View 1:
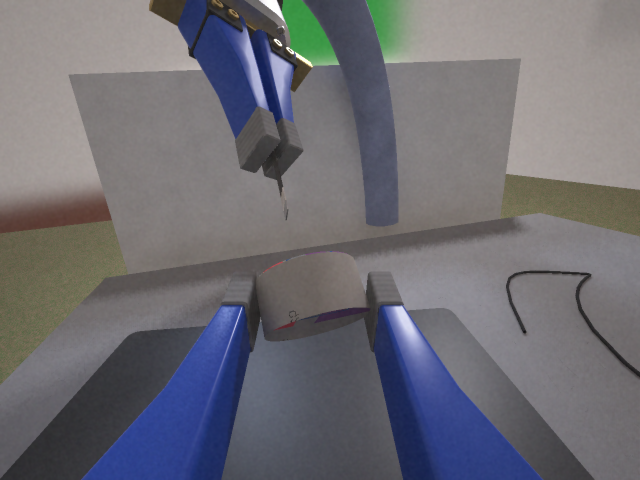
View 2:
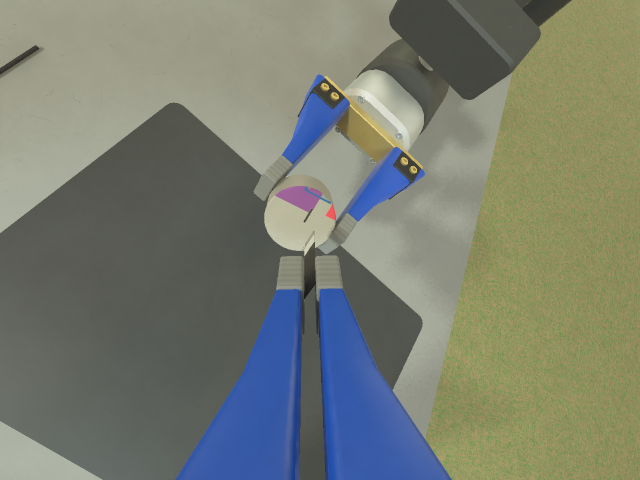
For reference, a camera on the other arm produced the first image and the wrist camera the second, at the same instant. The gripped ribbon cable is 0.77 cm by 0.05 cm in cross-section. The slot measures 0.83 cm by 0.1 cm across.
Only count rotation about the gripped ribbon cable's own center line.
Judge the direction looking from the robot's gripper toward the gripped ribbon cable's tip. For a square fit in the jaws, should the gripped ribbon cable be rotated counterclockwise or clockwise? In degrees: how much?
Counterclockwise, 30°

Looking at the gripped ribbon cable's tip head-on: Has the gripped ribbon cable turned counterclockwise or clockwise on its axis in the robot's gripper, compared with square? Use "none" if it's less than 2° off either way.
Counterclockwise
